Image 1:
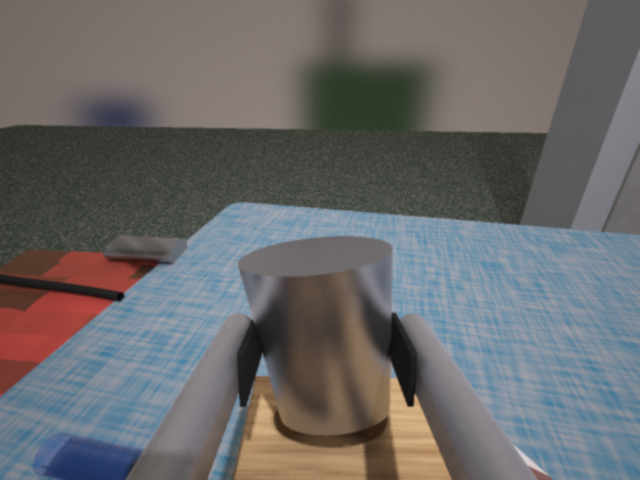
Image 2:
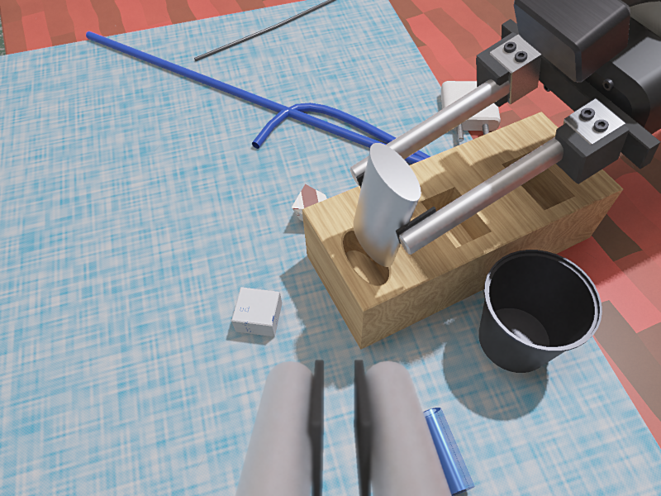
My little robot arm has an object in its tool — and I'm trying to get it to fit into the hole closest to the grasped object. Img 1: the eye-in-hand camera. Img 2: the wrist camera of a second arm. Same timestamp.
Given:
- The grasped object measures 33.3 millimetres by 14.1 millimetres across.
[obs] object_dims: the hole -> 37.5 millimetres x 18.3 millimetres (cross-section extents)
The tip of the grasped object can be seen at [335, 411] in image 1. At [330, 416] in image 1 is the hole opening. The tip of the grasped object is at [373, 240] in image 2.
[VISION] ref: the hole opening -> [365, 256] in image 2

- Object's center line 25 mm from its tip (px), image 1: [327, 356]
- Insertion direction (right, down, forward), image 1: [0.00, 0.89, 0.47]
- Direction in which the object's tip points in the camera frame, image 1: [0.10, 0.85, 0.53]
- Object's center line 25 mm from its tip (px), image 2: [381, 213]
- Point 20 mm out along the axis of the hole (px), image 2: [367, 234]
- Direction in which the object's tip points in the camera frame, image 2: [-0.09, 0.50, 0.86]
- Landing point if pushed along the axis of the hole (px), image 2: [372, 250]
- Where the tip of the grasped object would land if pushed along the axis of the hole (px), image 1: [334, 430]
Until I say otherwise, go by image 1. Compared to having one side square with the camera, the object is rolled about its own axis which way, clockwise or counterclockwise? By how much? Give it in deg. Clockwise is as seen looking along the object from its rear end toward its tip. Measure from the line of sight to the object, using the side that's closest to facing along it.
3° clockwise
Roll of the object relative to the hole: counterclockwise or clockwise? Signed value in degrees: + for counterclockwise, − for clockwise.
3
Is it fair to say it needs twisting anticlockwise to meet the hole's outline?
No
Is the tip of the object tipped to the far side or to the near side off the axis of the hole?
Far side
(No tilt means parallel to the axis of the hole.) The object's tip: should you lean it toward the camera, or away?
toward
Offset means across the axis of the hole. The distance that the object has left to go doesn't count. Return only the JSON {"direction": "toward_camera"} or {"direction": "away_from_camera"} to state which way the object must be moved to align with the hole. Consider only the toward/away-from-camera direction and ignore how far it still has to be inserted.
{"direction": "away_from_camera"}
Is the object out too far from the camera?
No
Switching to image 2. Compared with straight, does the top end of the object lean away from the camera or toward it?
toward
